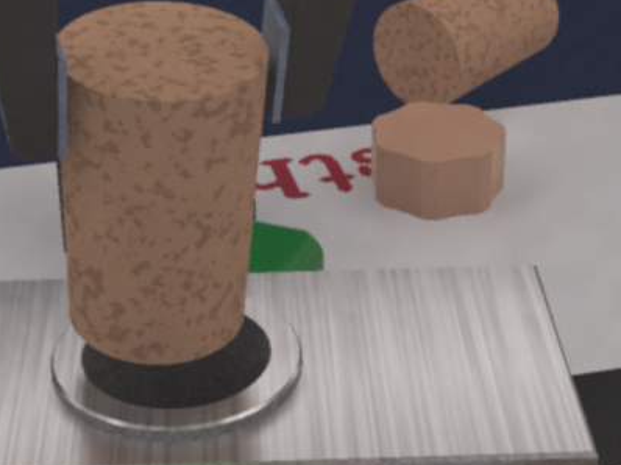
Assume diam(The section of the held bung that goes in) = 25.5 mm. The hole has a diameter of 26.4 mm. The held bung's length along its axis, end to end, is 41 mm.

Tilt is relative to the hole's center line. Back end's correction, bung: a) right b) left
b
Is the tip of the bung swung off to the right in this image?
No.
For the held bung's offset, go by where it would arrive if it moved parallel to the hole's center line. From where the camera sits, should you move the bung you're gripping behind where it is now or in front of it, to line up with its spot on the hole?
In front
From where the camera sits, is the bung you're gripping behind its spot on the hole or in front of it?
Behind
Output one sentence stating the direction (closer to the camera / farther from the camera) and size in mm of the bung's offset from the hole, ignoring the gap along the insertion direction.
The bung is 1.9 mm farther from the camera.
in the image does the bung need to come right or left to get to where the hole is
right
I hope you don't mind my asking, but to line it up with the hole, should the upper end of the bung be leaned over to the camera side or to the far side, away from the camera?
Far side
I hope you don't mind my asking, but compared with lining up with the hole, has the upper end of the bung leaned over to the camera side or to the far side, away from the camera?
Camera side
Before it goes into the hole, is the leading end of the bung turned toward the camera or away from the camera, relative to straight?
away
